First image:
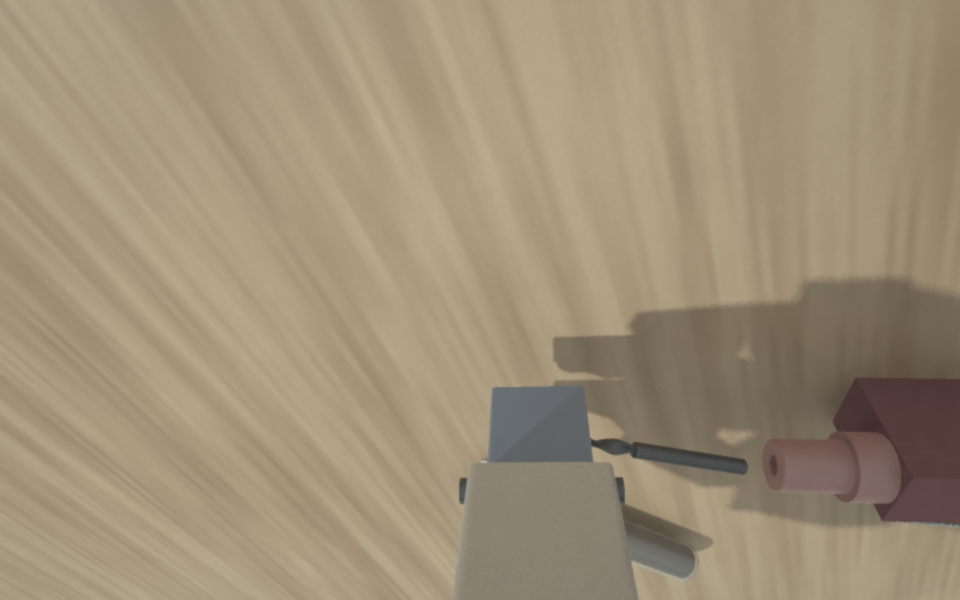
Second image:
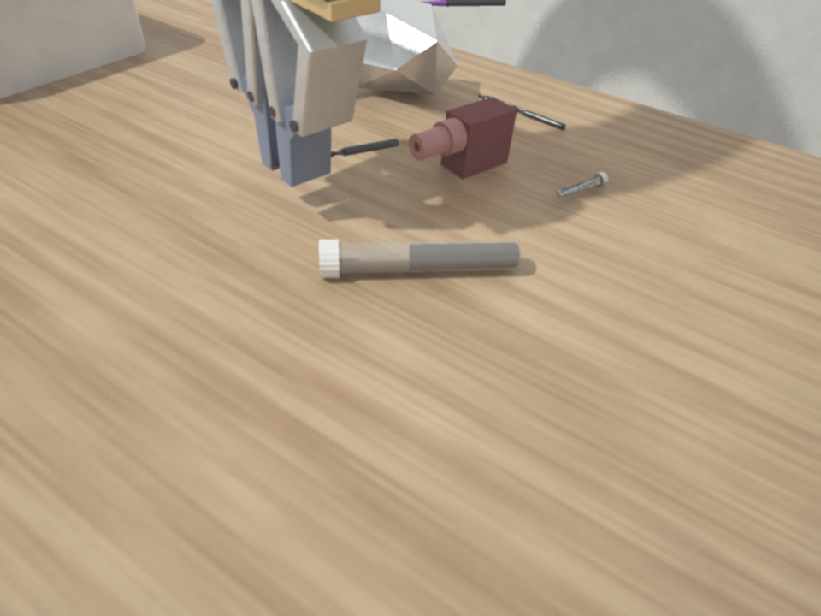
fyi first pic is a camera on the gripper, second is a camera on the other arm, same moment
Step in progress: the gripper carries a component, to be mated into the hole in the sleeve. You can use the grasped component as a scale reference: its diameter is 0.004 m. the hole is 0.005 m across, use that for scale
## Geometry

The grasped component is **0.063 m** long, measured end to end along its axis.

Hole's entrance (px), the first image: (772, 464)
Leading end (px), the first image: (744, 467)
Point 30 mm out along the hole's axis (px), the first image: (650, 462)
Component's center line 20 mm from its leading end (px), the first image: (665, 454)
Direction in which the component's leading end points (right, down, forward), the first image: [0.98, 0.17, 0.07]
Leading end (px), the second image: (397, 142)
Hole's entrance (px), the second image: (416, 147)
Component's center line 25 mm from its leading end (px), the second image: (349, 151)
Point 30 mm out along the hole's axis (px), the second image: (365, 164)
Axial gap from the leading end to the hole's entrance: 8.8 mm
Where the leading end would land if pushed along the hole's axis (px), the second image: (411, 137)
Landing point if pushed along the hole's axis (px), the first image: (781, 468)
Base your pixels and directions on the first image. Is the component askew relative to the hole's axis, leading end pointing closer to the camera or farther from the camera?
Farther
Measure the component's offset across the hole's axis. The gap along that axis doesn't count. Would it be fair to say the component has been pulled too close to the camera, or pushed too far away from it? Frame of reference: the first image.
pulled
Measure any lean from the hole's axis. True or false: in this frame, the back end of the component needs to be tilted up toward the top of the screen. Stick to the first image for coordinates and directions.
False
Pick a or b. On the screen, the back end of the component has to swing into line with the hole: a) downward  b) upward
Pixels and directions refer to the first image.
a
